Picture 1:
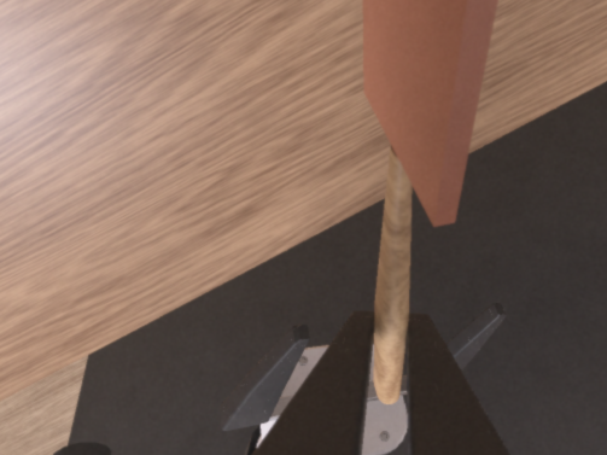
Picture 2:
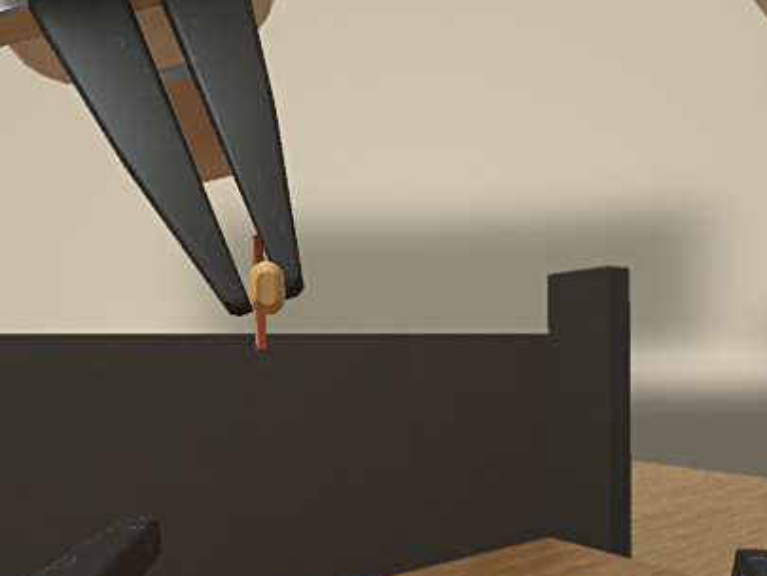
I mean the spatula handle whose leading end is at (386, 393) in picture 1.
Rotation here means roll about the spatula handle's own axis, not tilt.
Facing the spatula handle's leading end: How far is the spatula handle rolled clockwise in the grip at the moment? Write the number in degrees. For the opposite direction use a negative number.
19
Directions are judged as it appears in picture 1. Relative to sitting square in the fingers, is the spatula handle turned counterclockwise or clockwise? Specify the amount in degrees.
counterclockwise, 19°
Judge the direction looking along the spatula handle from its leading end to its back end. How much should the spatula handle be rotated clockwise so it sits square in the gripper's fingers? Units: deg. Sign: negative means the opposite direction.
-19
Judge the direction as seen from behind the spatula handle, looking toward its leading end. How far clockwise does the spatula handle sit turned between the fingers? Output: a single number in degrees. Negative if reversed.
-19
